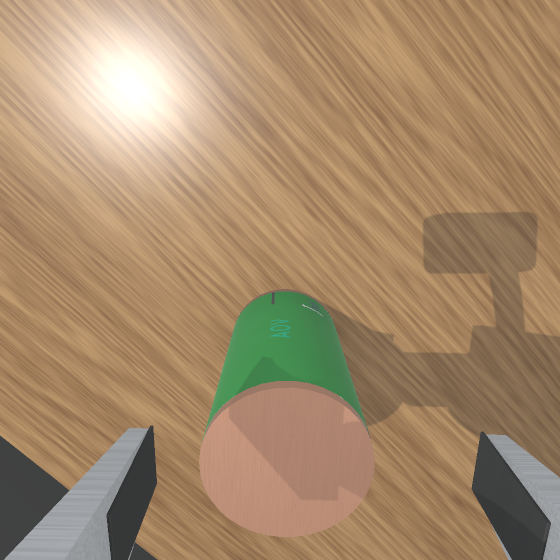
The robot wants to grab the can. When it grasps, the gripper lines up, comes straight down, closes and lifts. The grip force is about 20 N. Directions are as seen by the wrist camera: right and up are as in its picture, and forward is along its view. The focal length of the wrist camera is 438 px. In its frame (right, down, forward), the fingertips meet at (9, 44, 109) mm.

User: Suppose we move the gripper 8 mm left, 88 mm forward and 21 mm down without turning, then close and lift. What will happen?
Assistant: It's held firmly, and lifts cleanly.
